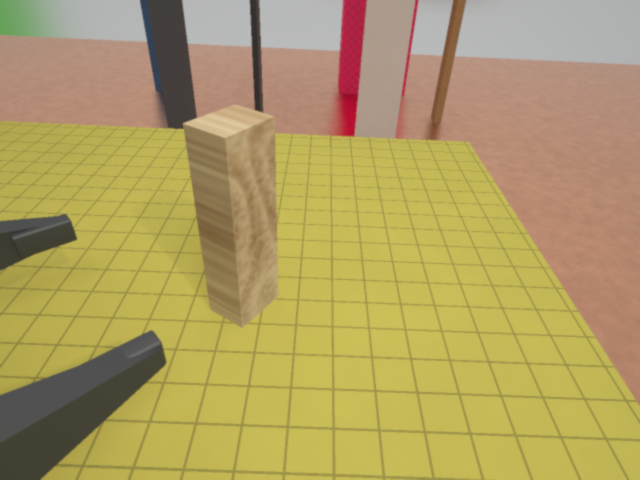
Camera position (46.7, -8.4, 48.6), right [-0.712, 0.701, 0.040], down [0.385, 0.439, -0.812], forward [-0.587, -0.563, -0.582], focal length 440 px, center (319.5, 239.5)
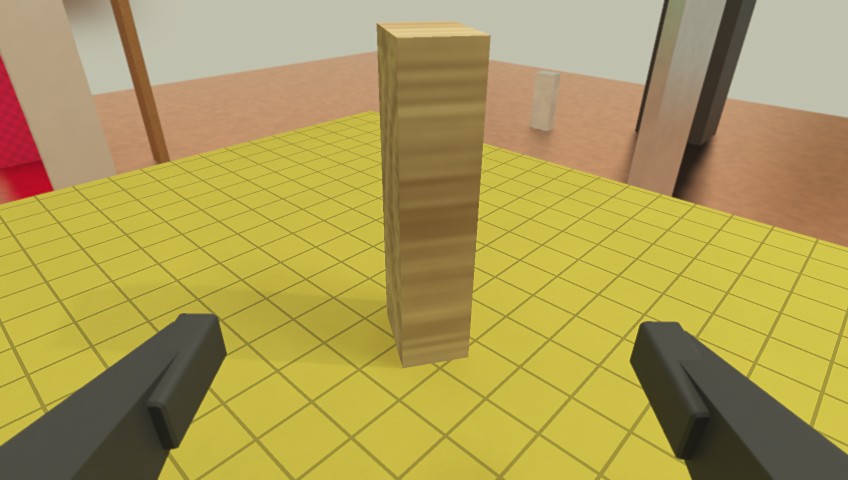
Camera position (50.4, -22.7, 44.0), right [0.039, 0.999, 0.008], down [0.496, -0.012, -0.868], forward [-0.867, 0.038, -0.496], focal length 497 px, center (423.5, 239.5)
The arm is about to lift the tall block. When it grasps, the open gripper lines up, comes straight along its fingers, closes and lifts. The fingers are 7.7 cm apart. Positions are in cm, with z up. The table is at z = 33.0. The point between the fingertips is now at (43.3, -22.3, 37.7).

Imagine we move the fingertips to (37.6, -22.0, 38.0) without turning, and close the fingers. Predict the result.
It's held firmly, and lifts cleanly.

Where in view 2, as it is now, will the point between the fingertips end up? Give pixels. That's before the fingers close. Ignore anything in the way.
(428, 198)

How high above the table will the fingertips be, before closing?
5.0 cm

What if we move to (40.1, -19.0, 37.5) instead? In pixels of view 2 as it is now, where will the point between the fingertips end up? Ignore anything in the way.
(556, 257)
